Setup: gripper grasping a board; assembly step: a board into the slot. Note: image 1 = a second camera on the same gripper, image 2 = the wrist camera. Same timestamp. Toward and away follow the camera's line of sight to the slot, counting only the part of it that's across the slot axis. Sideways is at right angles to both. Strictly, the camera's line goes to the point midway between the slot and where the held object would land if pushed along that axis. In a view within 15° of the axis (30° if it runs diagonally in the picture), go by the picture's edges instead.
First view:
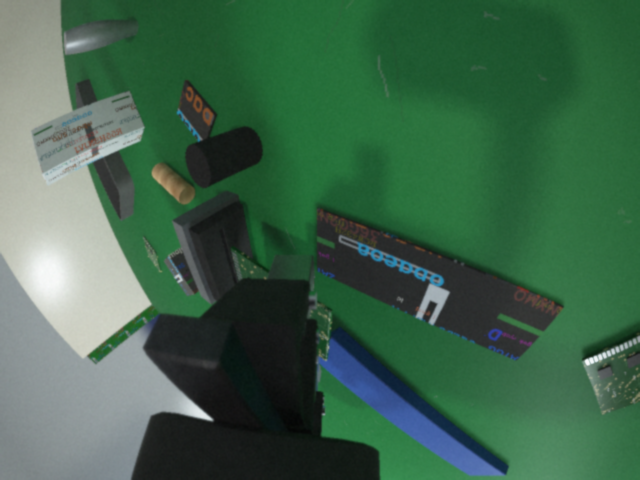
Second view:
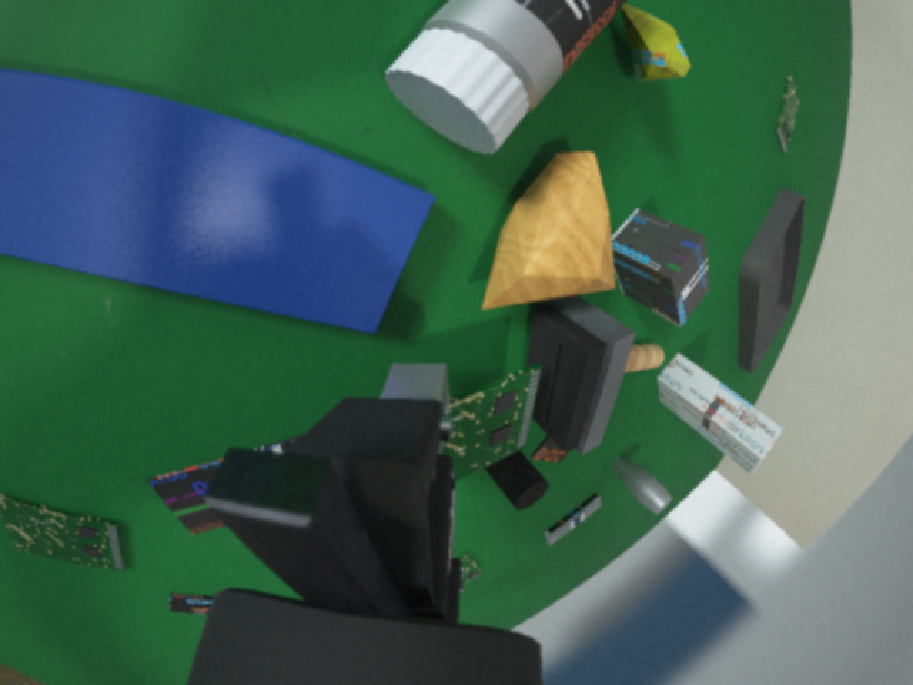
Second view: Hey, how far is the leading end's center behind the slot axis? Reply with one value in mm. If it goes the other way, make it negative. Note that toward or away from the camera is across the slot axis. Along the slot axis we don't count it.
-3.7

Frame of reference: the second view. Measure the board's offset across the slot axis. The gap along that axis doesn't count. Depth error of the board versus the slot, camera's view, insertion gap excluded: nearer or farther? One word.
nearer

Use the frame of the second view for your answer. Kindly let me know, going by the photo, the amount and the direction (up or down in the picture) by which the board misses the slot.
Down, 4.2 mm

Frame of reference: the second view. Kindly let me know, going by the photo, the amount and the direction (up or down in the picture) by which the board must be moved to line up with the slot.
Up, 4.2 mm

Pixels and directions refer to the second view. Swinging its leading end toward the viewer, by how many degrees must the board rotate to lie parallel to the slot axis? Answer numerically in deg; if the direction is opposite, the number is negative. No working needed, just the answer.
4

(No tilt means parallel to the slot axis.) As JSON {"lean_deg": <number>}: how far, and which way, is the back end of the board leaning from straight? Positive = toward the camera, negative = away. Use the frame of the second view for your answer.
{"lean_deg": 4}
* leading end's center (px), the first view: (238, 275)
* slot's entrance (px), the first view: (229, 258)
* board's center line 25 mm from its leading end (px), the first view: (274, 302)
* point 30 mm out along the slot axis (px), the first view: (270, 283)
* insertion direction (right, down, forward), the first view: [-0.82, -0.33, 0.46]
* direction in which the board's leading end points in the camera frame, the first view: [-0.79, -0.39, 0.47]
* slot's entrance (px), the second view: (552, 386)
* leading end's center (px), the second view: (531, 408)
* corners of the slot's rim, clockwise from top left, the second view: (557, 342), (561, 345), (546, 423), (543, 420)
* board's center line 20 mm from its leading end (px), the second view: (482, 431)
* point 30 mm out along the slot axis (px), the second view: (481, 416)
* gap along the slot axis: 13.7 mm
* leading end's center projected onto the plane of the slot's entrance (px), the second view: (562, 394)
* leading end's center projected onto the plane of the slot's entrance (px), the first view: (221, 264)
